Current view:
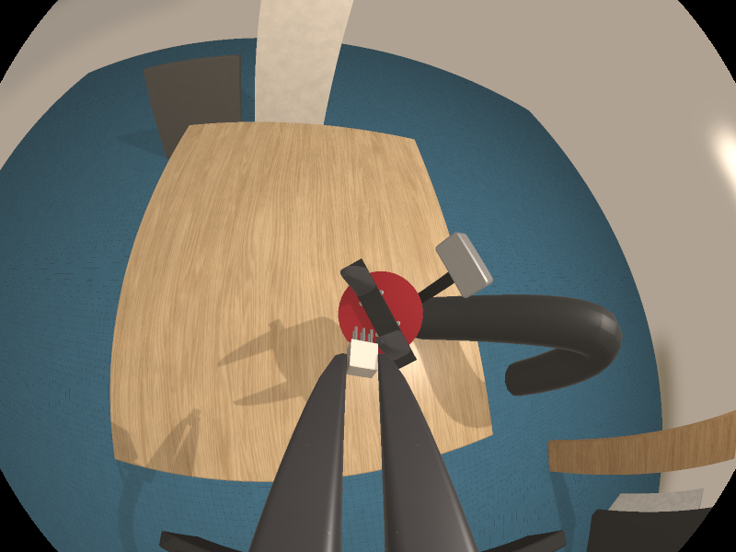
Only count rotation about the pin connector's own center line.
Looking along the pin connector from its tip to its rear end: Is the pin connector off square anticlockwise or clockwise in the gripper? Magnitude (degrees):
Anticlockwise, 16°
